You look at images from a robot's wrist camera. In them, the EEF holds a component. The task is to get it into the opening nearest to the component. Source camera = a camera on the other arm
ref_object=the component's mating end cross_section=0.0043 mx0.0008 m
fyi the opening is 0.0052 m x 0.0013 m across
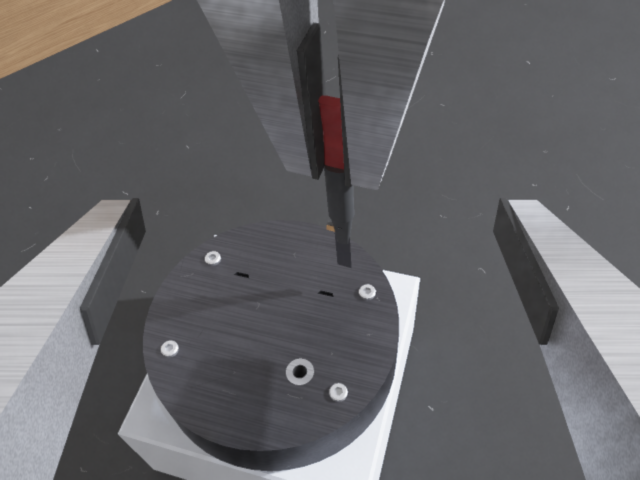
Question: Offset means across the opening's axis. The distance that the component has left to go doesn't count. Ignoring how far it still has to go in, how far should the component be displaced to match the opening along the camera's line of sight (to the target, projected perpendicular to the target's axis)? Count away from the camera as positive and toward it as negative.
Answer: -2.4 mm
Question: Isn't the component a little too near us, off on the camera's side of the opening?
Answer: No
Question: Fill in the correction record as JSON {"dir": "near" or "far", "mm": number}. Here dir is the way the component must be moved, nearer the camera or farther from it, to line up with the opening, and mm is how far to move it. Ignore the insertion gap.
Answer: {"dir": "near", "mm": 2.4}
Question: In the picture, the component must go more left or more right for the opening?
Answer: More left
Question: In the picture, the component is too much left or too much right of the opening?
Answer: Too much right
